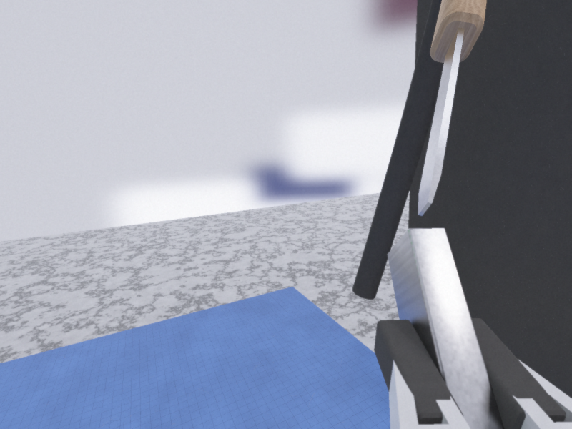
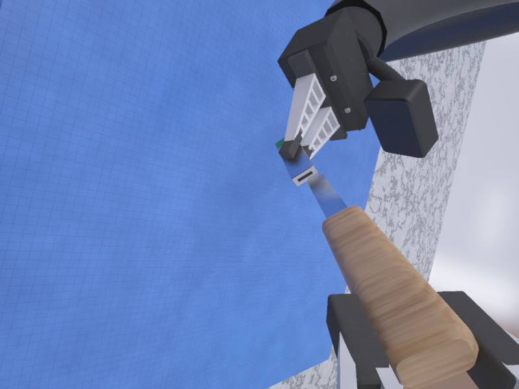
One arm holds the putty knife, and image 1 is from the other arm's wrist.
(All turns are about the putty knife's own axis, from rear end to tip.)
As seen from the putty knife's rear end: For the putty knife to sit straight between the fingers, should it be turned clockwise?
Yes
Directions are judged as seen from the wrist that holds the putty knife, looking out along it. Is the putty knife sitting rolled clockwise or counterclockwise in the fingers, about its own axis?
Counterclockwise
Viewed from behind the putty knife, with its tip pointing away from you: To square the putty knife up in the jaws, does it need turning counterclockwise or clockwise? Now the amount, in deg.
30.4 degrees clockwise
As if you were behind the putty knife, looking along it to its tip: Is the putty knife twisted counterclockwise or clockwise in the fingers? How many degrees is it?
30.4 degrees counterclockwise
